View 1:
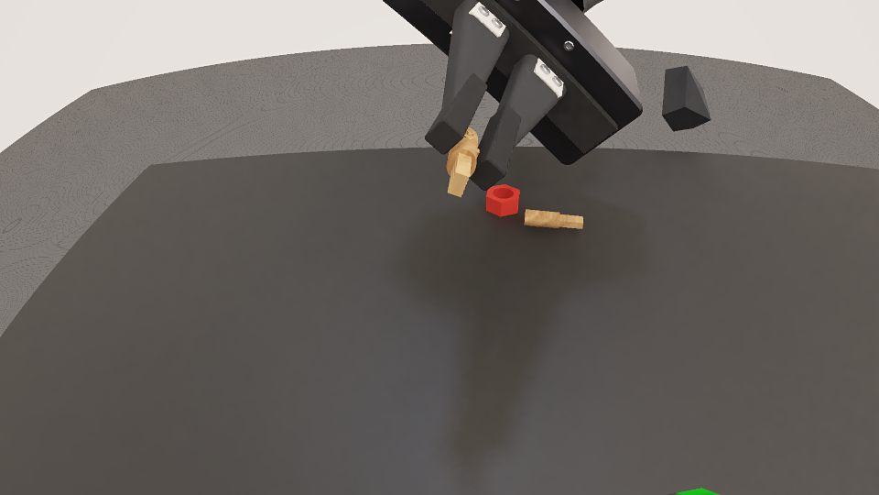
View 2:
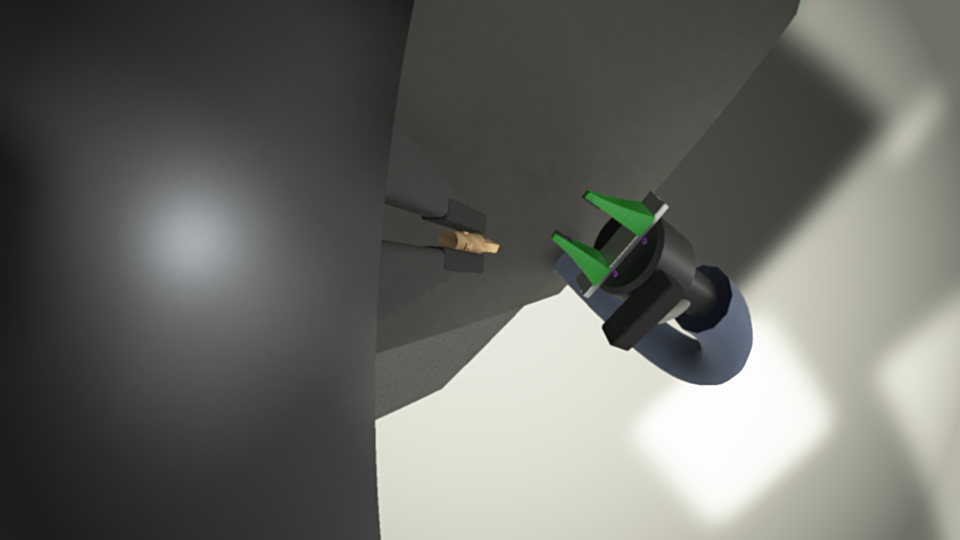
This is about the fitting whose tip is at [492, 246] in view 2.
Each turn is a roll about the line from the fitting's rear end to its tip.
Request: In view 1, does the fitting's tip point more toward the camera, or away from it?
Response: toward

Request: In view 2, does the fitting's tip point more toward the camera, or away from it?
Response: away

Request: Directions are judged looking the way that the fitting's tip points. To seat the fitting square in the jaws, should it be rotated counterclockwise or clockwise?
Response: counterclockwise
